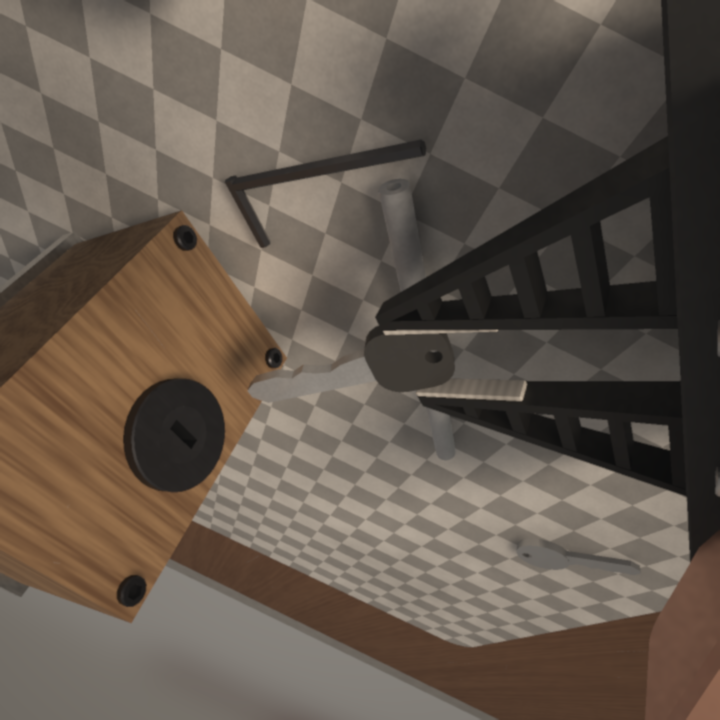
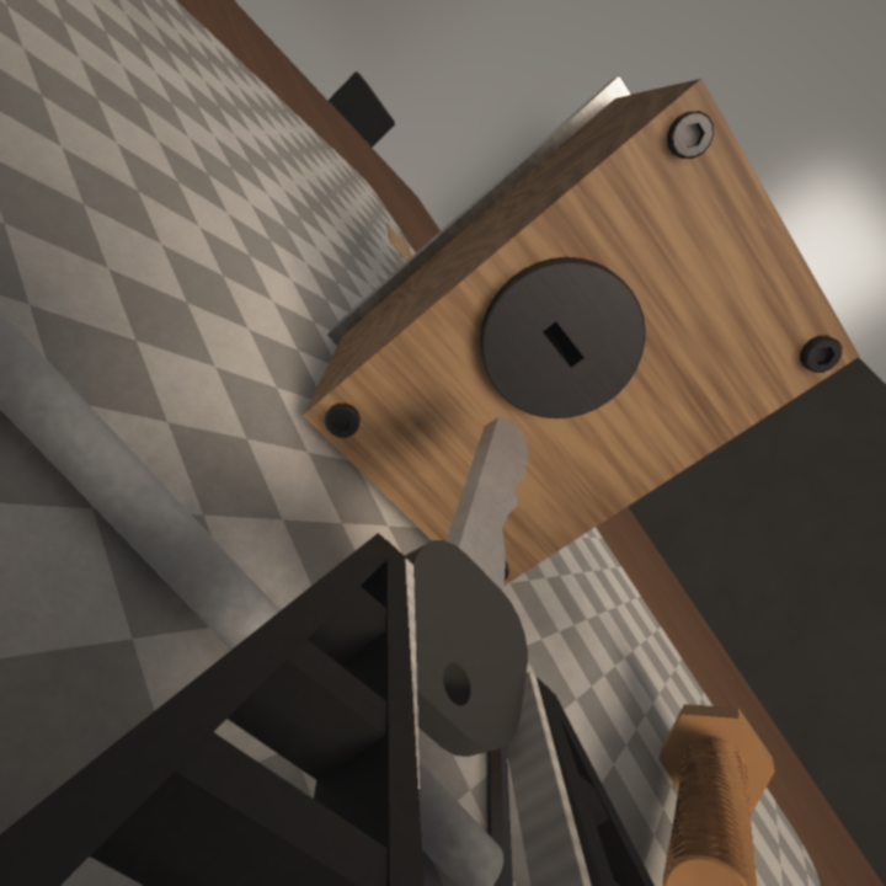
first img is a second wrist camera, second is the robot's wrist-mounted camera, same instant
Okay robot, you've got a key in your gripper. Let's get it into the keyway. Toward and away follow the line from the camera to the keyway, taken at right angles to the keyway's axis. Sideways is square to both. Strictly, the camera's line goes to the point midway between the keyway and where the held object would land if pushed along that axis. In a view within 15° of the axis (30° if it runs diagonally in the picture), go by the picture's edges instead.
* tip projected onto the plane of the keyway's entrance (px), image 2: (502, 395)
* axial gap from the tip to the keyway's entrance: 15.1 mm
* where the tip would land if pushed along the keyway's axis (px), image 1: (210, 391)
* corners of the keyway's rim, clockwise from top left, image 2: (542, 331), (556, 320), (584, 357), (570, 368)
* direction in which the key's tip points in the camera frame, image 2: [0.23, -0.54, 0.81]
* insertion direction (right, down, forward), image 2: [0.00, -0.44, 0.90]
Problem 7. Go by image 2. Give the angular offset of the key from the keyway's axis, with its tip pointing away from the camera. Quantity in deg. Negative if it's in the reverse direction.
-1.7
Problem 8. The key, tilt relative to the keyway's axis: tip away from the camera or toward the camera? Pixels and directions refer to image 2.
toward
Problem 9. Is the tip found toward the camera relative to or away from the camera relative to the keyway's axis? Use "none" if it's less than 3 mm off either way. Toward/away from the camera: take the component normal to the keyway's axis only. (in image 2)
away
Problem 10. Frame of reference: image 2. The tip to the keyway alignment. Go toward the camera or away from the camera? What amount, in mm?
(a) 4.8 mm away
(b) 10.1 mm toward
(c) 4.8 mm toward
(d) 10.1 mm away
c
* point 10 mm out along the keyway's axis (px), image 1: (210, 435)
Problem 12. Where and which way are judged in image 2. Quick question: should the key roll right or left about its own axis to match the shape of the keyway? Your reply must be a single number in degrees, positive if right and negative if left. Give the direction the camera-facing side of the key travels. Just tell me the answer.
0.6
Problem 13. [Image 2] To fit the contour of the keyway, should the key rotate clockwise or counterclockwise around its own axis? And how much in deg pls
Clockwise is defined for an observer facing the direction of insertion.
clockwise, 0.6°
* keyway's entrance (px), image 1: (183, 434)
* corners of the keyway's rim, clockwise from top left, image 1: (176, 419), (197, 440), (191, 449), (169, 428)
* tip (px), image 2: (511, 430)
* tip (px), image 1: (251, 390)
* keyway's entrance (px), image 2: (563, 344)
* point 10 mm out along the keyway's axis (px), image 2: (574, 363)
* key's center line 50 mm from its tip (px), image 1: (441, 349)
